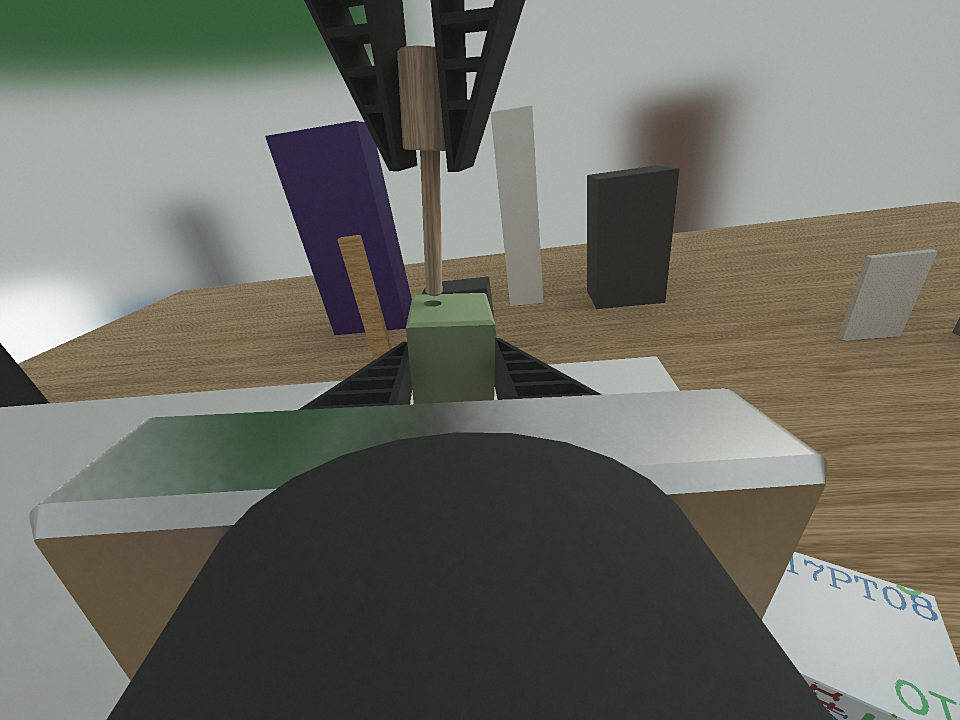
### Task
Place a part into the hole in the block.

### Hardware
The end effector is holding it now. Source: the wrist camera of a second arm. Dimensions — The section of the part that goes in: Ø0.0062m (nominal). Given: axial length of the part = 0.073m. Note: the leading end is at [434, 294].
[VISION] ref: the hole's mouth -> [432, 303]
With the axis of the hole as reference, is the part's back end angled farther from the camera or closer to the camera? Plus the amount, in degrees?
1.2 degrees closer
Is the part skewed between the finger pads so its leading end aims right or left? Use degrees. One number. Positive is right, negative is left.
-2.1
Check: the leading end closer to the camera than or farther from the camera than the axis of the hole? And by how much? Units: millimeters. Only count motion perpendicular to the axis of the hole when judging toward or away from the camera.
1 mm closer
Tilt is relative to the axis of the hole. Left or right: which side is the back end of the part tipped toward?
Right
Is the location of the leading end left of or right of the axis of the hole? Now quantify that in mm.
1 mm right
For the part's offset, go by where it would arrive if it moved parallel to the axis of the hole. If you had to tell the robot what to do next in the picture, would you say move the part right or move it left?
I'd say move it left.
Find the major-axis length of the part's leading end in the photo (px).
11
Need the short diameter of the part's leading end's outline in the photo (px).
4
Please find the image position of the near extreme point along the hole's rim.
[432, 306]
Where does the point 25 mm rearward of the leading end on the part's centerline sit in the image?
[432, 225]
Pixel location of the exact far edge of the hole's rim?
[432, 300]
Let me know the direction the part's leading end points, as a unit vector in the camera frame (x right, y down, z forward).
[-0.03, 0.87, 0.49]
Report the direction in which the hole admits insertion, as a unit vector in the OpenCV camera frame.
[0.00, 0.88, 0.47]
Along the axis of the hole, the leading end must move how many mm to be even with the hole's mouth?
4 mm
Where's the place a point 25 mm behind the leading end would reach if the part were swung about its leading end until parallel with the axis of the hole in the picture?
[429, 225]
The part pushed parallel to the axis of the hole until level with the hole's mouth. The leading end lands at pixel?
[434, 304]
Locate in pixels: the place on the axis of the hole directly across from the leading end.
[431, 293]
